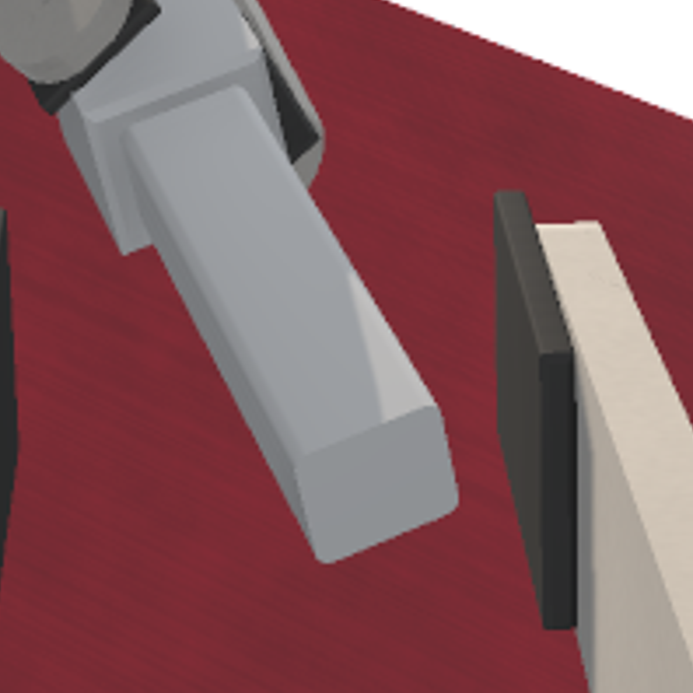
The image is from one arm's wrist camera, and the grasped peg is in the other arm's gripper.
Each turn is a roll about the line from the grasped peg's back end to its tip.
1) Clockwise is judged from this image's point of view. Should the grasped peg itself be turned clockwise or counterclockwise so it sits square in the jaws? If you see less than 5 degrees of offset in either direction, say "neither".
Counterclockwise

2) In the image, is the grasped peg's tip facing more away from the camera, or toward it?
Toward
